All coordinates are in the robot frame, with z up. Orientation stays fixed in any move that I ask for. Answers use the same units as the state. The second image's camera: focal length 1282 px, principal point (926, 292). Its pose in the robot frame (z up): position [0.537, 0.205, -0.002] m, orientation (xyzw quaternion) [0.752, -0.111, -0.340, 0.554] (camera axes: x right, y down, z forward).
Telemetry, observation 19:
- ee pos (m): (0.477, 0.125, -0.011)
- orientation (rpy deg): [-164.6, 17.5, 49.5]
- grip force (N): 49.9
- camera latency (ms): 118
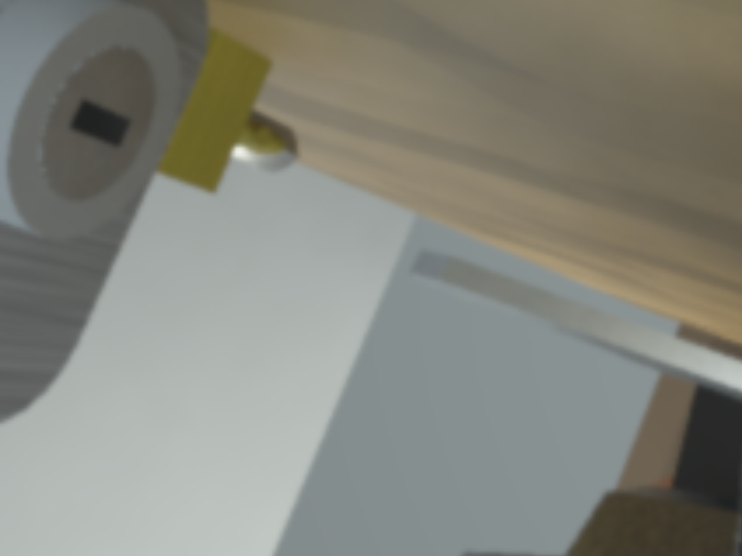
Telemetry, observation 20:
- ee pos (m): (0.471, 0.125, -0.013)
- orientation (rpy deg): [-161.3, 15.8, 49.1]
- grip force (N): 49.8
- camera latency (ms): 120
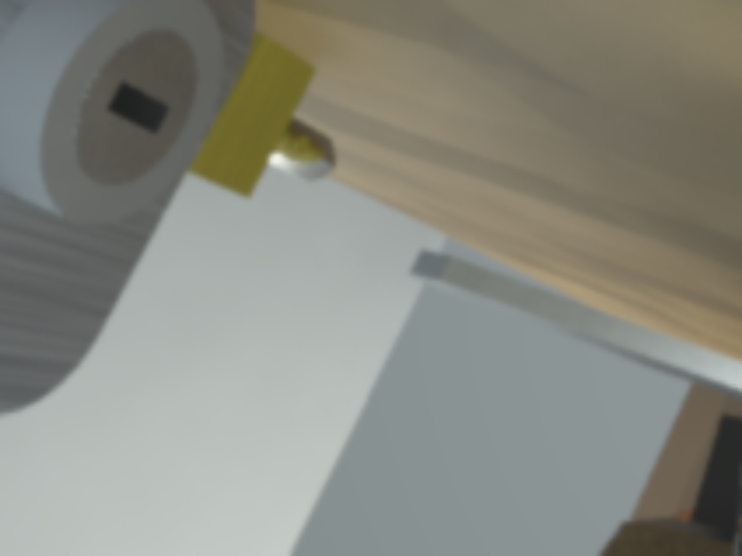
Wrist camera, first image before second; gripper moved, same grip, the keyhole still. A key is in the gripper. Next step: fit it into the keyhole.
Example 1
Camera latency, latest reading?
120 ms
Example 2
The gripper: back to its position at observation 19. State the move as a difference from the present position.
(0.006, 0.000, 0.002)
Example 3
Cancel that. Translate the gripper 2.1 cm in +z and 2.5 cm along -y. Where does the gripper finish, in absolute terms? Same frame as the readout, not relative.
(0.471, 0.100, 0.008)
